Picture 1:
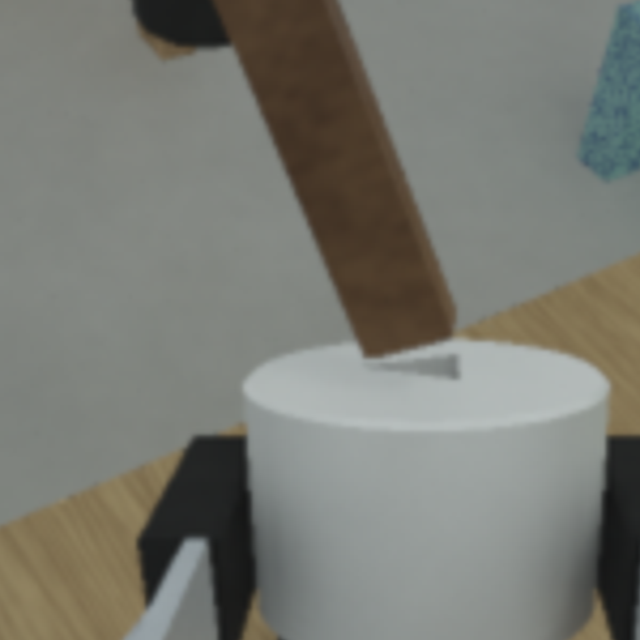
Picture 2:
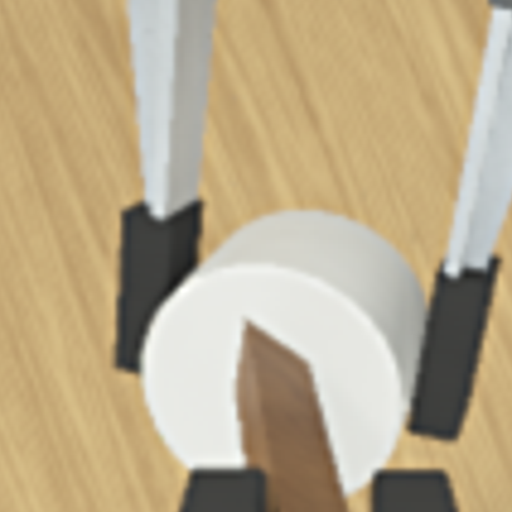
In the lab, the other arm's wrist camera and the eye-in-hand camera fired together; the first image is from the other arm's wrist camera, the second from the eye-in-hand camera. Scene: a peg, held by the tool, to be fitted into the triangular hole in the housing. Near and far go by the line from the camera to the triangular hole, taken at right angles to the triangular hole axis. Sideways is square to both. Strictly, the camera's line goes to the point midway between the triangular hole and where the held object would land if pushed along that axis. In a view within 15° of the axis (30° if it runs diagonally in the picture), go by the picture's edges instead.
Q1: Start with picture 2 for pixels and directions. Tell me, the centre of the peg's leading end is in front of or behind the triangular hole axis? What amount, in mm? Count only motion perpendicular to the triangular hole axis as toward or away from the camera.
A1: in front, 15 mm
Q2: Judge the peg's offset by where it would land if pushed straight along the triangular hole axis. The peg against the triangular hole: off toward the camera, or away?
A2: toward the camera
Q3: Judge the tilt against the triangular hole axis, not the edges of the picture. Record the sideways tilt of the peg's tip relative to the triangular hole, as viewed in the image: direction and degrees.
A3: Left, 19.5°
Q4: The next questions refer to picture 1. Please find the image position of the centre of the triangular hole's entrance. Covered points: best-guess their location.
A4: [425, 366]
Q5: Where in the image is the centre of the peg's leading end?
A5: [426, 339]
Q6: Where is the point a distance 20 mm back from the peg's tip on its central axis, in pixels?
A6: [365, 184]
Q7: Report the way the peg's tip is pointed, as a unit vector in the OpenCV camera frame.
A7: [0.37, 0.87, 0.33]
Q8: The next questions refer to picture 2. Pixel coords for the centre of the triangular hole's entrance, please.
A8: [266, 418]
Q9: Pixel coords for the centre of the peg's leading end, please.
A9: [262, 355]
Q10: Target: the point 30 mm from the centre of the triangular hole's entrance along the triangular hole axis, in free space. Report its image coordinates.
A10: [216, 498]
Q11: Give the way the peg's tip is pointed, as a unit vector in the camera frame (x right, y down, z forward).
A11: [-0.12, -0.58, 0.80]
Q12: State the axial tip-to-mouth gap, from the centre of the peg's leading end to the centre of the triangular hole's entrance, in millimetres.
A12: 7 mm
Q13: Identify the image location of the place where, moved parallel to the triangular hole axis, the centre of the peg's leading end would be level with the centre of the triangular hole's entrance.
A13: [273, 339]
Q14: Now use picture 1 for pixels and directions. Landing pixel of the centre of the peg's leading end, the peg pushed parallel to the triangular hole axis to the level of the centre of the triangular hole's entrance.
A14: [426, 394]
